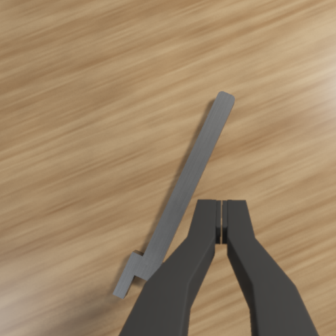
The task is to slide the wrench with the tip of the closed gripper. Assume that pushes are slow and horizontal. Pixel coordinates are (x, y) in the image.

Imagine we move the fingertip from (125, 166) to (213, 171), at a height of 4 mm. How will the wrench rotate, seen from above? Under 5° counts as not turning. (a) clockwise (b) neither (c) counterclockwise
a
